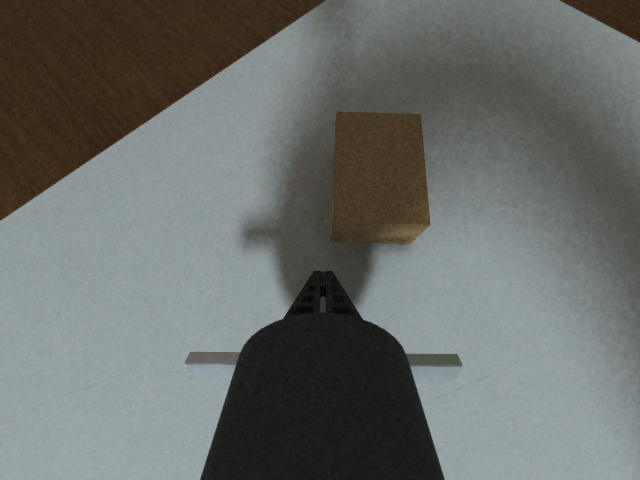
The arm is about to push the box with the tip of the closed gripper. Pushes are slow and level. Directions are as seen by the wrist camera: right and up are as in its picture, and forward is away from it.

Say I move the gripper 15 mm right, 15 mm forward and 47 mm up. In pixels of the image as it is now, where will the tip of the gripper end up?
(345, 203)

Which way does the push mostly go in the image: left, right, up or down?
up

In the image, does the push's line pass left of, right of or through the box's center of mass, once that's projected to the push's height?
Left of it

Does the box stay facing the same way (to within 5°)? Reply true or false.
false
